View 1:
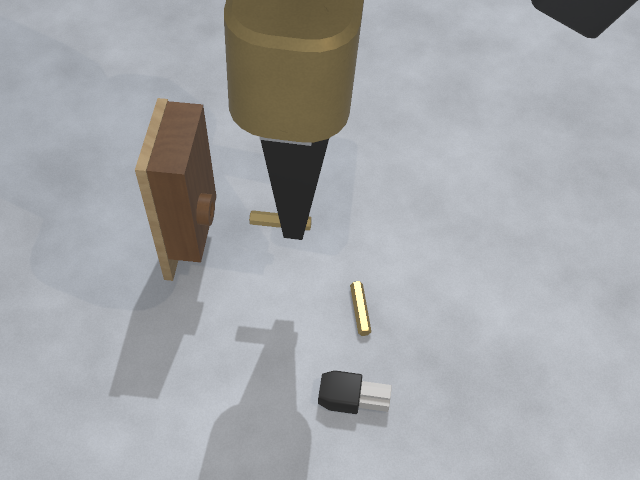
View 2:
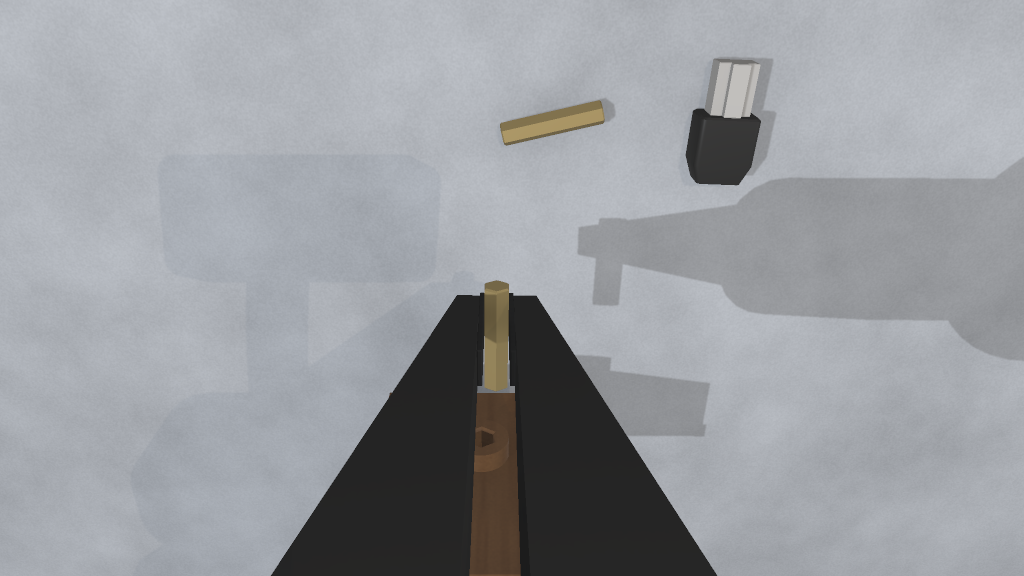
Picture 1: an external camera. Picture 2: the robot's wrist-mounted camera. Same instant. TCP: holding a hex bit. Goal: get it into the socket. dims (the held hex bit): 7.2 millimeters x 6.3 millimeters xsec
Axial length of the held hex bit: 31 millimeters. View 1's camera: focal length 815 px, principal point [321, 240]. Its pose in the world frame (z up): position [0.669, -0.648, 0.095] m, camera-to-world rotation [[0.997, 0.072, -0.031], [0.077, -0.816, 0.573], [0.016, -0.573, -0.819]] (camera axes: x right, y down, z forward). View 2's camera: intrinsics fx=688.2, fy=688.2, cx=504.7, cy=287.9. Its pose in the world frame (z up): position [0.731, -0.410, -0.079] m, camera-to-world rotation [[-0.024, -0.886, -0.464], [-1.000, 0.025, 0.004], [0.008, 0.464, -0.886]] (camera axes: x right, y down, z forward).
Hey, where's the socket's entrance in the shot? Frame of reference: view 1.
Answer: [211, 210]

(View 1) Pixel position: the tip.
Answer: [250, 217]

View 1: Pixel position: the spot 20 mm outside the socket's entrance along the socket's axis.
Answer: [250, 214]

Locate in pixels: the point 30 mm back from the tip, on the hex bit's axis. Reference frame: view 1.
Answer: [309, 223]

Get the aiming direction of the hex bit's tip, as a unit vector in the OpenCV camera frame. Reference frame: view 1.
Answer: [-0.99, -0.11, 0.05]

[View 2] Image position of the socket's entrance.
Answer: [481, 436]

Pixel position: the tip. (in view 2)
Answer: [495, 384]

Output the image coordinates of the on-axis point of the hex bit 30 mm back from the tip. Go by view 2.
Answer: [496, 288]

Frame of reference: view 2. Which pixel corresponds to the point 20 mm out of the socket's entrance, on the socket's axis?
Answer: [480, 380]

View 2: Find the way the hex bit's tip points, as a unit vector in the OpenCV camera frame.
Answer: [-0.01, 0.89, 0.46]

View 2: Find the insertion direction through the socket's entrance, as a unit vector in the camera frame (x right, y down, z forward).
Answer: [-0.01, 0.89, 0.46]

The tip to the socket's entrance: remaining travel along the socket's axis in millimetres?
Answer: 21 mm

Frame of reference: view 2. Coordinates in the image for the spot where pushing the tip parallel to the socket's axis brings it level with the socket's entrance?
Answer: [495, 443]

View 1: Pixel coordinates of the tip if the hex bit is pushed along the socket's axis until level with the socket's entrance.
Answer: [209, 213]

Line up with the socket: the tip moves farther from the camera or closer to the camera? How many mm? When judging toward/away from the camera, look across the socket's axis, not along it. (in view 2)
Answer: farther, 3 mm

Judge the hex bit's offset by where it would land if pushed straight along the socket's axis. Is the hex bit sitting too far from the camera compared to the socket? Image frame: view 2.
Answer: No

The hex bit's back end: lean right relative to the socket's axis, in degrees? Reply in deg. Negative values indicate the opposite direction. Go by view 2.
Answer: 0.2
